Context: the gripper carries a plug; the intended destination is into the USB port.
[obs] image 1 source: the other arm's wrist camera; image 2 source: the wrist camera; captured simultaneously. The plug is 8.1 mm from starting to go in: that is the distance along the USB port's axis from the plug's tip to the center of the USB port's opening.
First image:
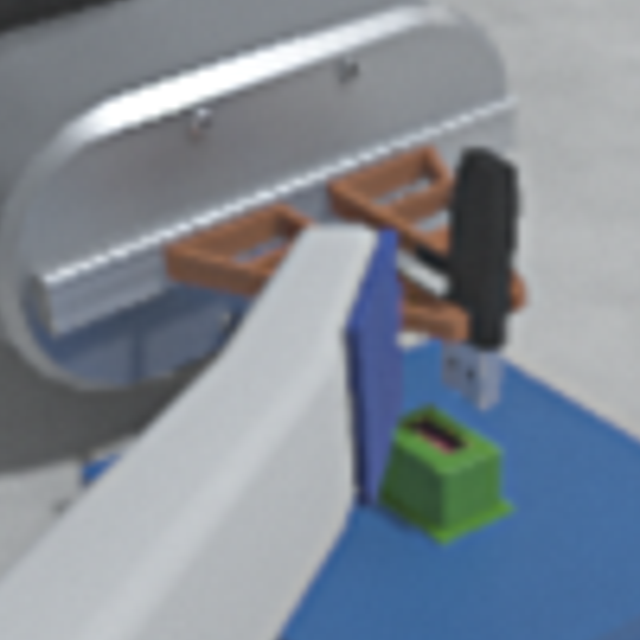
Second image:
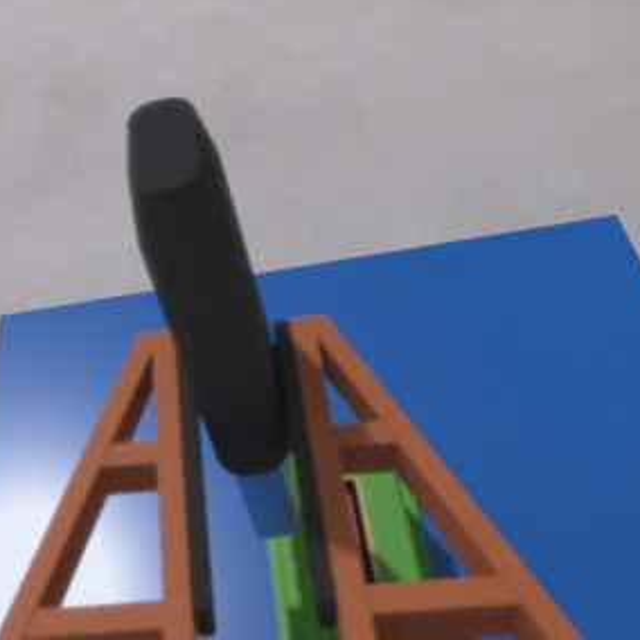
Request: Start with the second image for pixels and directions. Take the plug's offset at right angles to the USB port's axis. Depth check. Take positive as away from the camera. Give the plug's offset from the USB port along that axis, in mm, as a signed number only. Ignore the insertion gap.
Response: +2.2

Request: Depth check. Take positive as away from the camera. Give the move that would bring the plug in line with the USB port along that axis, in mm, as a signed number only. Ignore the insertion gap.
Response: -2.2

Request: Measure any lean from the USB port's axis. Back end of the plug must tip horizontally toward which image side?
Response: Right

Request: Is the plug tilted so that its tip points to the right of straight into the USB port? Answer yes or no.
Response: yes

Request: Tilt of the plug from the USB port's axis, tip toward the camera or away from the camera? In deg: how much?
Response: Toward, 2°

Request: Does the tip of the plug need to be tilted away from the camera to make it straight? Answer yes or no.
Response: yes
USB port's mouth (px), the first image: (437, 436)
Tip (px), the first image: (469, 392)
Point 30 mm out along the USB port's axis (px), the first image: (439, 292)
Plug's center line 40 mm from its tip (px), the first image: (485, 195)
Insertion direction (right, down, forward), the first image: [-0.07, 0.86, 0.51]
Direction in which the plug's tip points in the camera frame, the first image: [-0.12, 0.85, 0.51]
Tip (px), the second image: (272, 483)
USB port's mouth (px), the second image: (342, 533)
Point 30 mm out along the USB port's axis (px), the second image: (307, 358)
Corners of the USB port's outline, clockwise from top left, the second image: (311, 484), (354, 478), (376, 588), (329, 594)
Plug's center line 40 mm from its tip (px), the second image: (182, 204)
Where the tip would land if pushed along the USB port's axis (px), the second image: (283, 525)
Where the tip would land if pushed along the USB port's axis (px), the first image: (468, 429)

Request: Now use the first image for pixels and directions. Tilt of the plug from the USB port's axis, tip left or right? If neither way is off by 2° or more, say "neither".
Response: Left

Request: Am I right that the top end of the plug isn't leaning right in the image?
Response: No
